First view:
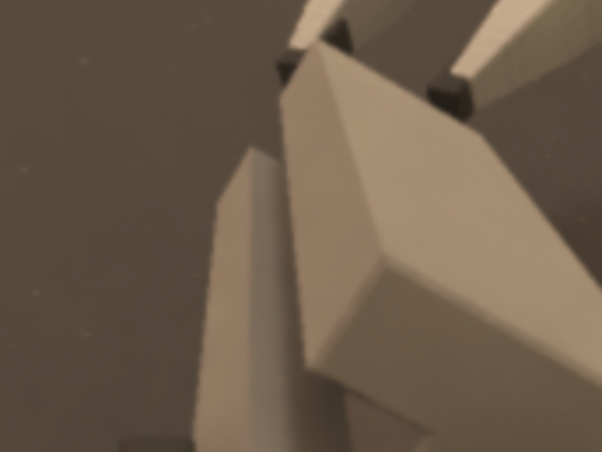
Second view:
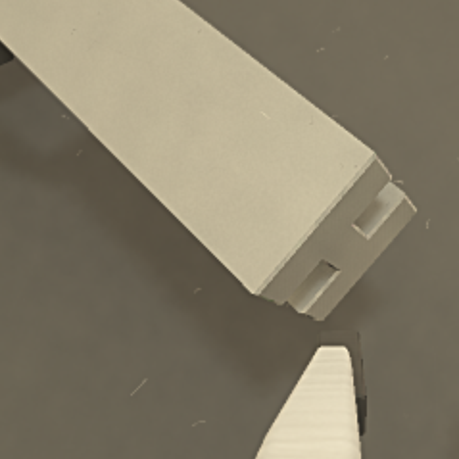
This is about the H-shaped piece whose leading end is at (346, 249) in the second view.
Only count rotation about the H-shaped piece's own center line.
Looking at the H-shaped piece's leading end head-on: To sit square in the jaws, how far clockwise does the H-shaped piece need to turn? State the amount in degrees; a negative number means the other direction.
30
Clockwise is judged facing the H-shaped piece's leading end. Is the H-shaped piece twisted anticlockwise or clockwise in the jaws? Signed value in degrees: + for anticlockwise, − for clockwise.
30
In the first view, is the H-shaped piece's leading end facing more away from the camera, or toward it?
away
